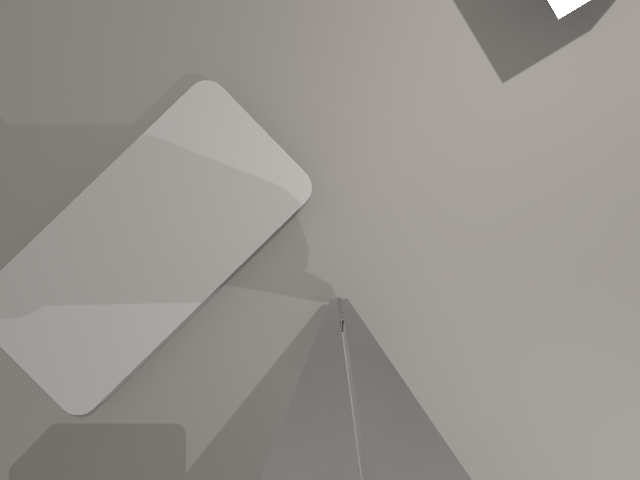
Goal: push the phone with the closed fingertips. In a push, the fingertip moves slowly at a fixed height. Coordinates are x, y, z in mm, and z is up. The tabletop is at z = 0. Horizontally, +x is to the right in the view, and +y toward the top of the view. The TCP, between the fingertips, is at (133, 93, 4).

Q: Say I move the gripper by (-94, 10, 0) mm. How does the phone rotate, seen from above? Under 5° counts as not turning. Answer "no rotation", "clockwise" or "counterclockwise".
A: clockwise

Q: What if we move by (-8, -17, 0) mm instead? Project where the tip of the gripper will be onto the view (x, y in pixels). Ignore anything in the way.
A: (321, 339)
